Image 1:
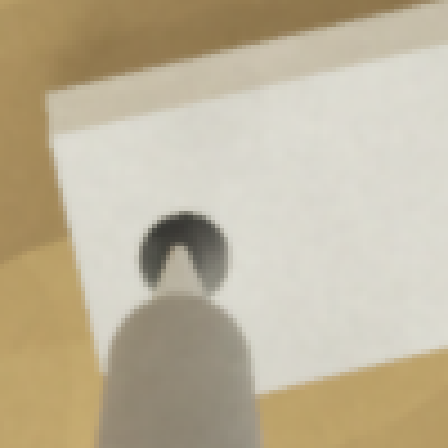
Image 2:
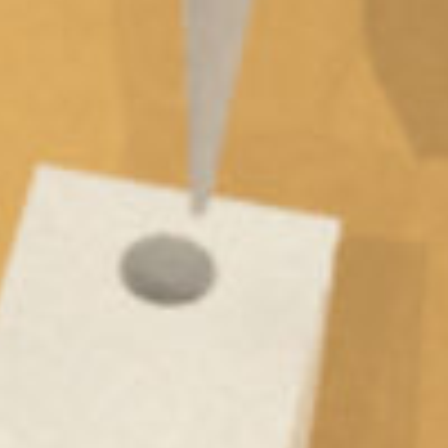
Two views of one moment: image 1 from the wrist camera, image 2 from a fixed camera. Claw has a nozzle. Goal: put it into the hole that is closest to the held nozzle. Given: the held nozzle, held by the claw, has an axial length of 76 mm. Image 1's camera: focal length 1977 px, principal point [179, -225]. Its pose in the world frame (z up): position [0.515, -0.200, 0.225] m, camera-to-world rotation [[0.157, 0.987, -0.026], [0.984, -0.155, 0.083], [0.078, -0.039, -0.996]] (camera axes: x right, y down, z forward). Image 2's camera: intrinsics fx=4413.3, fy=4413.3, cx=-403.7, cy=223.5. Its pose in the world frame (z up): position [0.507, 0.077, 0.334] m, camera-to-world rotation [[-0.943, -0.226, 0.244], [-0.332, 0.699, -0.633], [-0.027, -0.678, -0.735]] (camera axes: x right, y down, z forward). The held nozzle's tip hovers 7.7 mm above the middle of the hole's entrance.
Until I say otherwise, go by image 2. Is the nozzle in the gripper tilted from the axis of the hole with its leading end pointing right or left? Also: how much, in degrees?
1° right
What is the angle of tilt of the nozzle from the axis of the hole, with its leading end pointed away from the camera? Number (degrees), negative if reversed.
-5
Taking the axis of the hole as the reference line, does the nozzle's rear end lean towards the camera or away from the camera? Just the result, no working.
Away
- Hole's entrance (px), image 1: [184, 258]
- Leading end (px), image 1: [179, 254]
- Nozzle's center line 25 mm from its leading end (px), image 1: [179, 330]
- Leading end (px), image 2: [198, 211]
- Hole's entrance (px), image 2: [167, 270]
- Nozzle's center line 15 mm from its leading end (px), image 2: [210, 84]
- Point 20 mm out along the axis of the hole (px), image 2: [182, 117]
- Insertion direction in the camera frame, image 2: [0.03, 0.68, 0.73]
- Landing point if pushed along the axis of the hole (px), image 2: [192, 269]
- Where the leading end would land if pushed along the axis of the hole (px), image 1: [172, 237]
